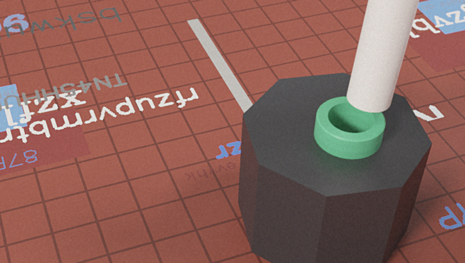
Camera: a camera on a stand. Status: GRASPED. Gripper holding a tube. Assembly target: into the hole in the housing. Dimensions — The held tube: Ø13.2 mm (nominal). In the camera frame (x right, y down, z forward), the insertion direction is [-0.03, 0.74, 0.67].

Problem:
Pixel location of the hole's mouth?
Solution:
x=351, y=117

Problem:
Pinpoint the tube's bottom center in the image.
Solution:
x=368, y=99

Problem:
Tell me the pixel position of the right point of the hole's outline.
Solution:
x=374, y=121

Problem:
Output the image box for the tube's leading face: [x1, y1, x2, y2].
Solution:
[346, 86, 390, 112]

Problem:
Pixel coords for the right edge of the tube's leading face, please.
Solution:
x=390, y=103

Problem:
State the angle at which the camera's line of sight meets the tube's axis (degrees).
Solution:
56°

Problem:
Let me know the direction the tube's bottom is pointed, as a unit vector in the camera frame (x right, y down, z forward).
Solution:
[-0.09, 0.78, 0.62]

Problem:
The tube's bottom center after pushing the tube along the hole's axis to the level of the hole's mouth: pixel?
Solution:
x=366, y=112

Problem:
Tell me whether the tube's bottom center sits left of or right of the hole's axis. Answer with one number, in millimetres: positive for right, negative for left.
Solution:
4

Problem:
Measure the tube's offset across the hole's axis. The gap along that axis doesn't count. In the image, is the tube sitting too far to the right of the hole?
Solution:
Yes

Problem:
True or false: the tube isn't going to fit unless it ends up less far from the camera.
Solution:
True

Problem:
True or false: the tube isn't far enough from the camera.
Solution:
False

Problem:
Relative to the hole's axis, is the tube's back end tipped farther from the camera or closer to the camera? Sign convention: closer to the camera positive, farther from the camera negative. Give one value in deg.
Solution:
-4

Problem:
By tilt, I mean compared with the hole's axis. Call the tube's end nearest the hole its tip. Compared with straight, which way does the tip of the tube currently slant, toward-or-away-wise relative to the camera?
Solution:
Toward the camera

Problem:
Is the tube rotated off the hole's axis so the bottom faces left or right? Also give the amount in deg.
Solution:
Left, 2°

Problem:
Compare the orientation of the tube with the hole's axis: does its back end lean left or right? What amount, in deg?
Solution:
Right, 2°
